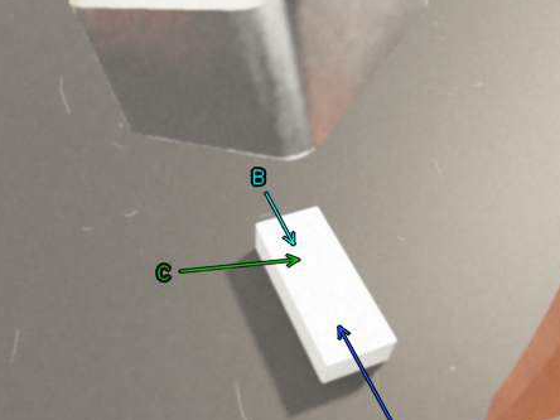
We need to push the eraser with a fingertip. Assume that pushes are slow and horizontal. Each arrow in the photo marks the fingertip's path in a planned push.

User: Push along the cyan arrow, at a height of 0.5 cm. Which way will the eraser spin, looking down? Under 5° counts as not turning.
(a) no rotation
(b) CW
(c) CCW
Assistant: a
